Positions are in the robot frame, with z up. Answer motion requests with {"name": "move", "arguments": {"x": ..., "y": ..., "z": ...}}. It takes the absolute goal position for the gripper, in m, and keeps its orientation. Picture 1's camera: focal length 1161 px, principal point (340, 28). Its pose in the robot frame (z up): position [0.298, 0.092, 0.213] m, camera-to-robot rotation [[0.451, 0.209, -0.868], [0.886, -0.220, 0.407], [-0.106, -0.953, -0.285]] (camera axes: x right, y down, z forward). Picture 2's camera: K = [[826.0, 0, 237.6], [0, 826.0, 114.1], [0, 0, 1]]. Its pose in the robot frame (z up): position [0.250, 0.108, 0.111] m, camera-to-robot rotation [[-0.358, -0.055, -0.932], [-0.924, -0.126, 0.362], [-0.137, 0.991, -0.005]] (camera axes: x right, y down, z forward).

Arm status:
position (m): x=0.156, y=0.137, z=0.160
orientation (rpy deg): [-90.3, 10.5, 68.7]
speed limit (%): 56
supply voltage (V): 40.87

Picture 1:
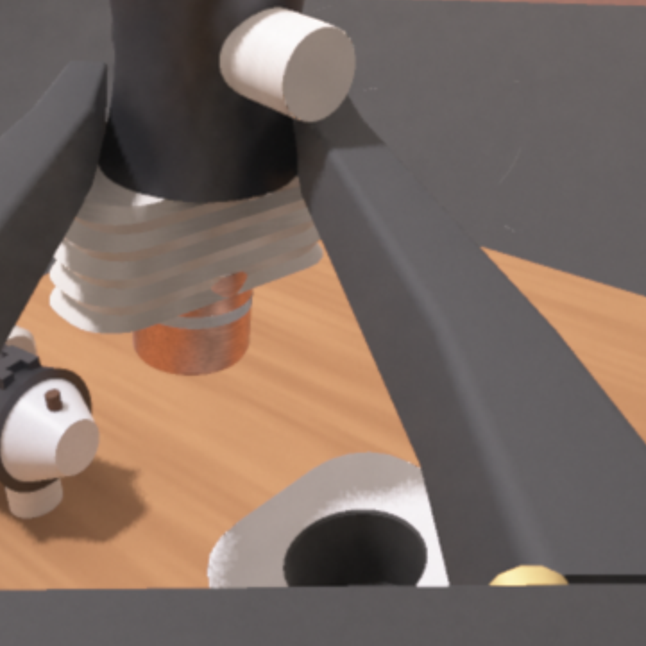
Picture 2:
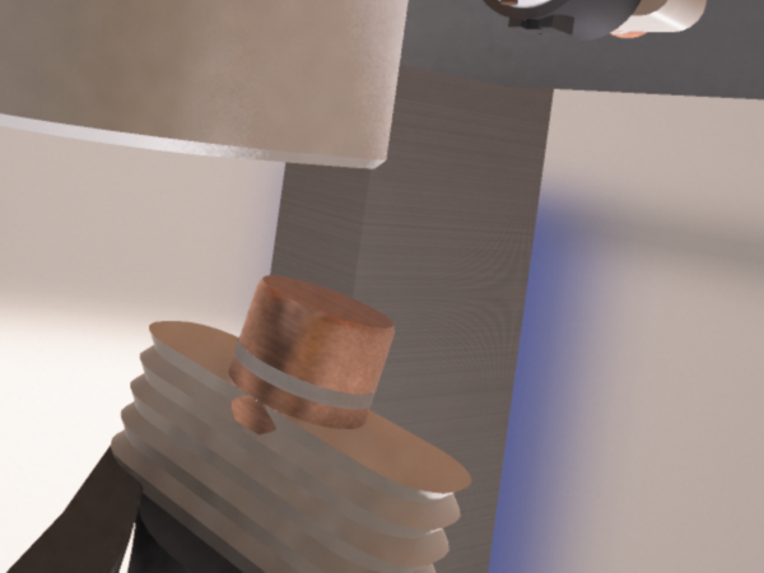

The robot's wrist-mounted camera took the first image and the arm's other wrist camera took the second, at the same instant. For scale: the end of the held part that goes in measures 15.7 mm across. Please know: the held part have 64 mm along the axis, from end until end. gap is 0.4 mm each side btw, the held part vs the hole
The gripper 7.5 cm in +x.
{"name": "move", "arguments": {"x": 0.231, "y": 0.137, "z": 0.160}}
